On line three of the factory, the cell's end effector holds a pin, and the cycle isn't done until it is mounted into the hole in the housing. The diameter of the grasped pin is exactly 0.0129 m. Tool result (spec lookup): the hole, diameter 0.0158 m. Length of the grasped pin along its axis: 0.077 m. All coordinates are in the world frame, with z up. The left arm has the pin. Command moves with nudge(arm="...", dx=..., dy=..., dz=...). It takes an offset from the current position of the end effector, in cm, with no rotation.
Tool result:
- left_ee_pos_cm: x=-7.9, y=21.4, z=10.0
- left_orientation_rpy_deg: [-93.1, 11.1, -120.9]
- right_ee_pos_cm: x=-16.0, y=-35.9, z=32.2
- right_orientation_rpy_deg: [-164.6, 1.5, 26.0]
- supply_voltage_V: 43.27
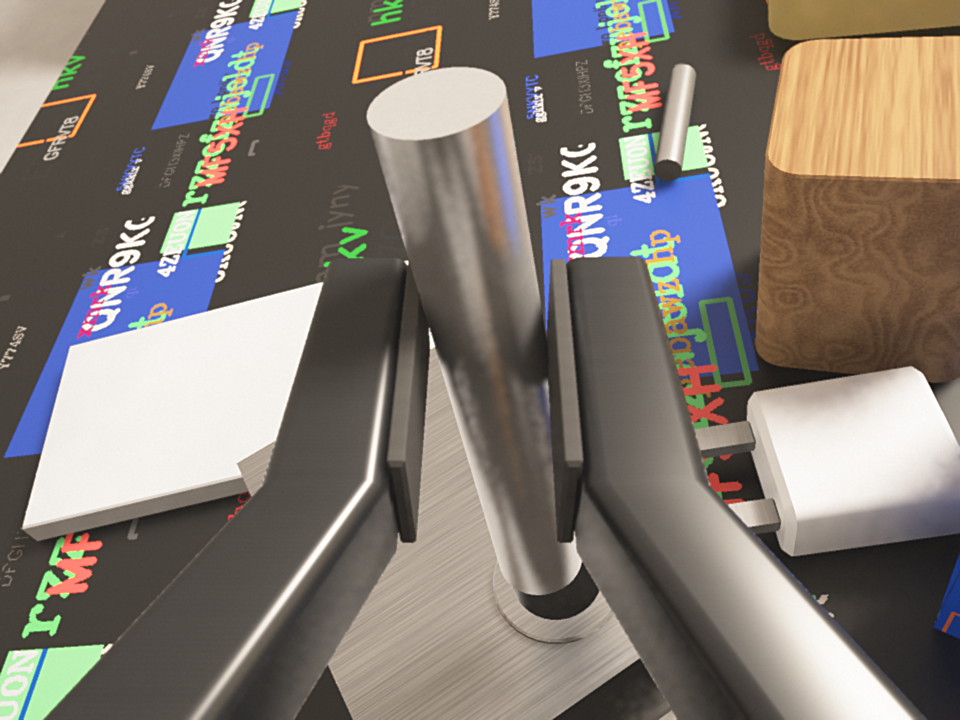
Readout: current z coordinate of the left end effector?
10.0
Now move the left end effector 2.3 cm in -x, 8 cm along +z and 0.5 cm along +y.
nudge(arm="left", dx=-2.3, dy=0.5, dz=8.0)
